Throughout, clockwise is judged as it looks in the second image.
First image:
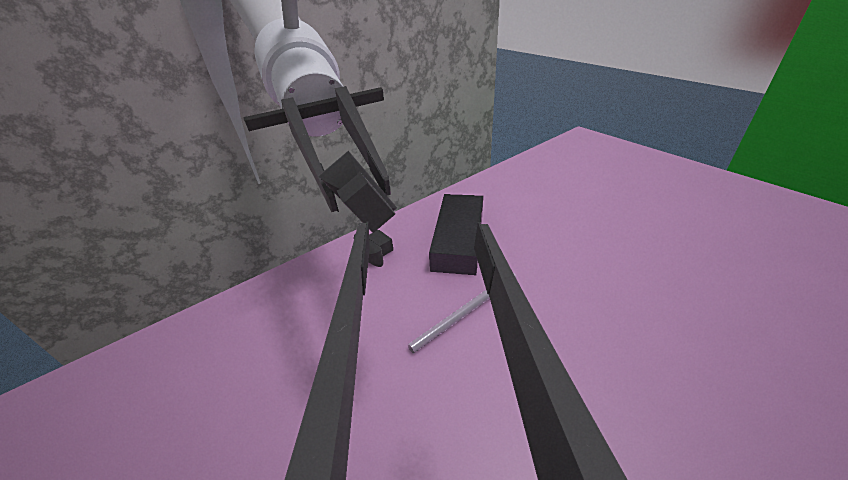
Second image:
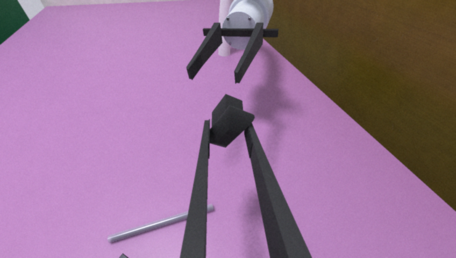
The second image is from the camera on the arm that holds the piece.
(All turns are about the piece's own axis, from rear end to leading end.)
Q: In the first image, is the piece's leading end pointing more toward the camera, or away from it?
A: Toward
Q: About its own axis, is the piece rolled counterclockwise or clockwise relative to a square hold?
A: Clockwise
